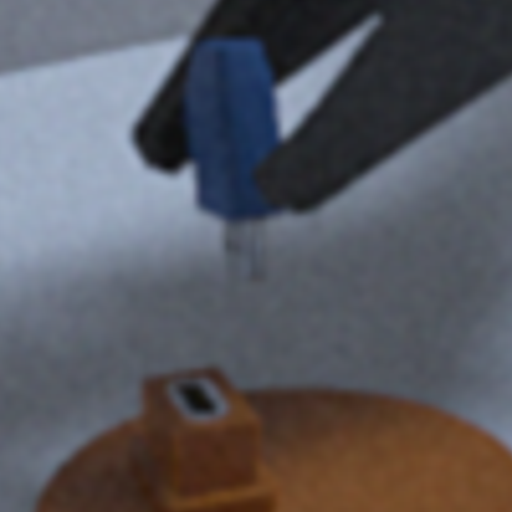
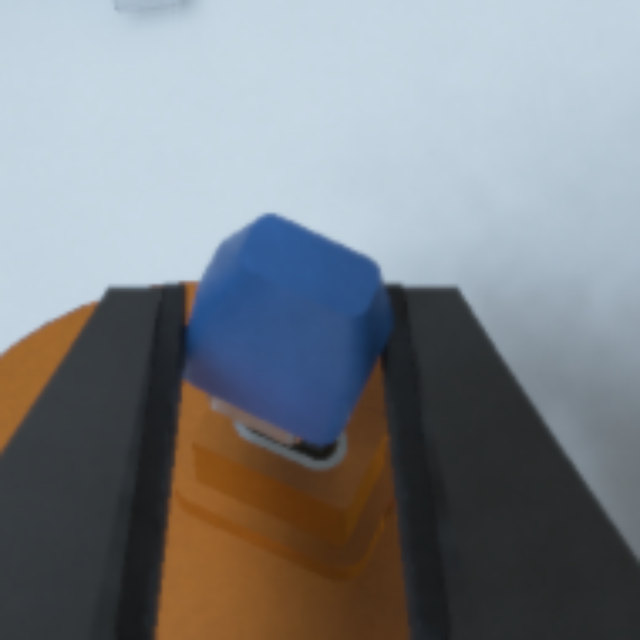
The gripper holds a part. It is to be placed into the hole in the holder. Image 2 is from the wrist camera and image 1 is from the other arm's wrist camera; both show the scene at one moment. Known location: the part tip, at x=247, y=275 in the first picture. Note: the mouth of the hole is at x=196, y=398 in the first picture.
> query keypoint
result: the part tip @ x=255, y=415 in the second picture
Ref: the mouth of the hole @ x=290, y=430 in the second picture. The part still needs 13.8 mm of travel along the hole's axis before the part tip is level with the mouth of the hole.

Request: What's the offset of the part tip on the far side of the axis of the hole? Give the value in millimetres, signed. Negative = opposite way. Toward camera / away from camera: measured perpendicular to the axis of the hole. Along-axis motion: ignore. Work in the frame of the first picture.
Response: 1.6
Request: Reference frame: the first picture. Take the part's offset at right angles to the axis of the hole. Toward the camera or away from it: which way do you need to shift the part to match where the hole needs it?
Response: Toward
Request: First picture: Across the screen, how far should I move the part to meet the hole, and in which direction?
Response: 6.1 mm to the left
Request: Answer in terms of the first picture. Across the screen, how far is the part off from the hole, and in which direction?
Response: 6.1 mm to the right
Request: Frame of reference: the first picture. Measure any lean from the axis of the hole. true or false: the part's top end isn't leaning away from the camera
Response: false
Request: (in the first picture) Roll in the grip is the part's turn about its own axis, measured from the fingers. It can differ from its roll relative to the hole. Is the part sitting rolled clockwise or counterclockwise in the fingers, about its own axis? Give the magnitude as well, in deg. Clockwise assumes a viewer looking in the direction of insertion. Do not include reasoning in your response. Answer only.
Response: clockwise, 24°
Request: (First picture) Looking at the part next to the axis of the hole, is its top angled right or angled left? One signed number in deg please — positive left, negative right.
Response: 3
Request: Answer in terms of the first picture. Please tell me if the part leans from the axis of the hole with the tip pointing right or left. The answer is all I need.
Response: right
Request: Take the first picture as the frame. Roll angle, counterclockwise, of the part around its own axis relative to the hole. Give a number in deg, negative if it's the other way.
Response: 2
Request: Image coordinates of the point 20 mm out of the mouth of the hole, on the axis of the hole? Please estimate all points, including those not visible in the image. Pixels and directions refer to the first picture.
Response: x=188, y=229
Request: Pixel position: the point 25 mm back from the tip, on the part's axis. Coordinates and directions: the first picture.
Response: x=225, y=46
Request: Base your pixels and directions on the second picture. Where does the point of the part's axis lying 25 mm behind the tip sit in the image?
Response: x=309, y=266
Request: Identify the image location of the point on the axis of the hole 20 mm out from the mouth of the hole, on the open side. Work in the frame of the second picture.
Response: x=290, y=313
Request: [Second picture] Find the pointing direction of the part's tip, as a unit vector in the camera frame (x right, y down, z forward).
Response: [-0.16, 0.54, 0.83]
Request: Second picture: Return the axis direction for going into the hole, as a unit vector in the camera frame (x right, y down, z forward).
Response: [0.00, 0.61, 0.79]
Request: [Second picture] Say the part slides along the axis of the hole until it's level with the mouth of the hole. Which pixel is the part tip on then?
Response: x=257, y=489
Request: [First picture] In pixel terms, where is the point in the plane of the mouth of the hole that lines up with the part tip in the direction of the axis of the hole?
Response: x=251, y=390
